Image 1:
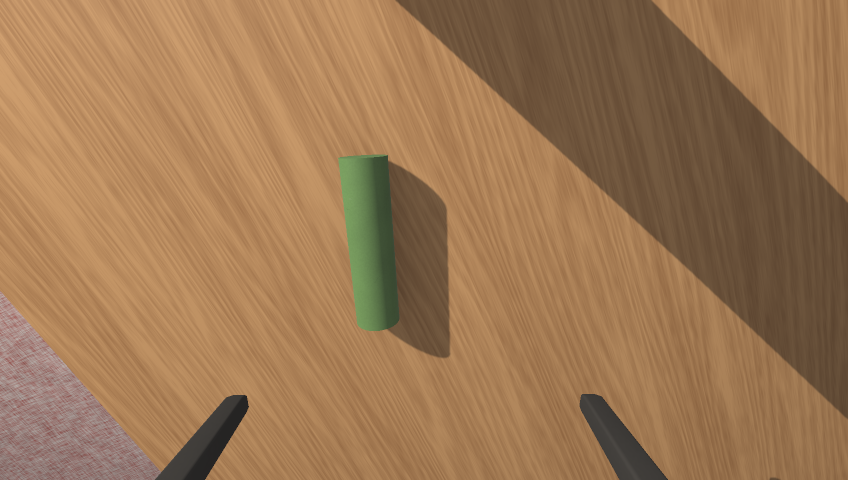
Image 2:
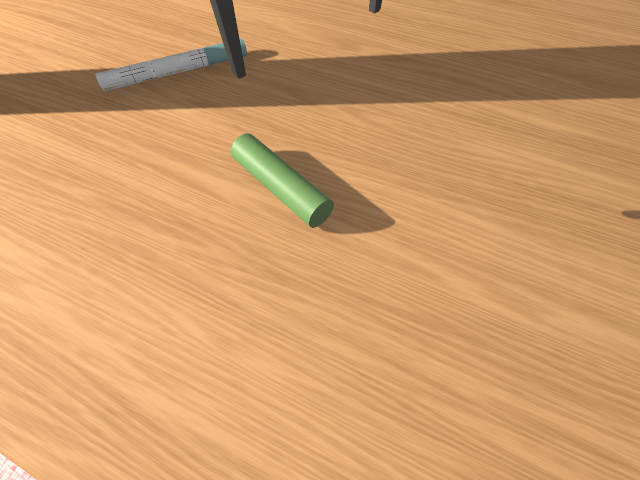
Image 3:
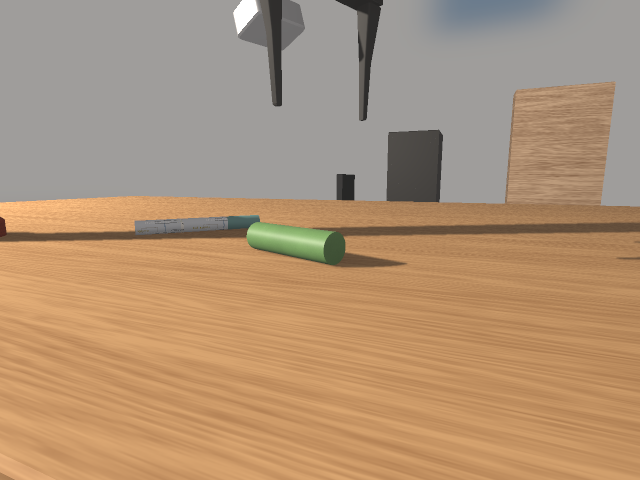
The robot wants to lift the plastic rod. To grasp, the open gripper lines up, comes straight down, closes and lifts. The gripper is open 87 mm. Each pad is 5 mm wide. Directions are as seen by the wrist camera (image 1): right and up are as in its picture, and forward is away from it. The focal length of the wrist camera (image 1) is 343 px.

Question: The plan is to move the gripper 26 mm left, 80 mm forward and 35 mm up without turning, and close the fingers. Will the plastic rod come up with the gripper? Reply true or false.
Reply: false
